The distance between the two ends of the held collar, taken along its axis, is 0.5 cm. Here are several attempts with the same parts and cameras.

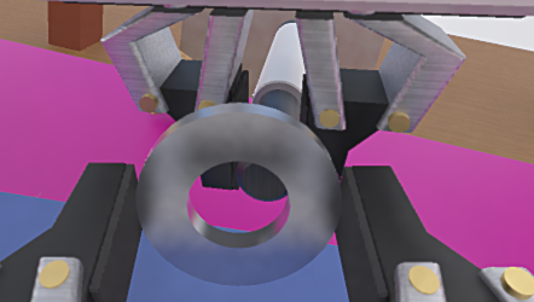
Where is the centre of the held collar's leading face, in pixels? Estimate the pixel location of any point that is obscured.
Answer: (238, 192)

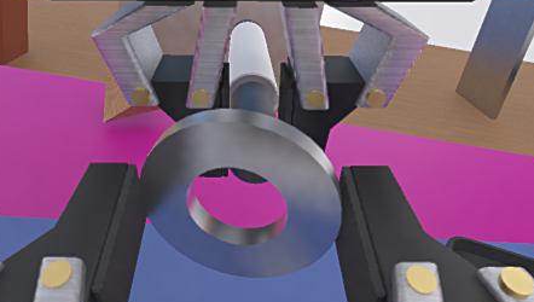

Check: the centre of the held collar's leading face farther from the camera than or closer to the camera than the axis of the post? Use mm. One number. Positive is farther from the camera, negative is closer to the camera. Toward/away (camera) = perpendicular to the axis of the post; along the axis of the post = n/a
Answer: +0.3

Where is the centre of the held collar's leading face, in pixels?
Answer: (240, 192)

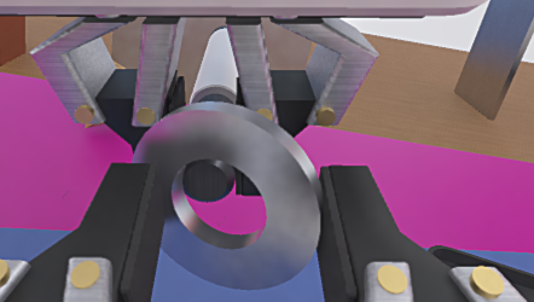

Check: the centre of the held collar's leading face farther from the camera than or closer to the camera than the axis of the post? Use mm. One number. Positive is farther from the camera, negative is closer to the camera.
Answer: -3.0

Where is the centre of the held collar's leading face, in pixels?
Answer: (226, 192)
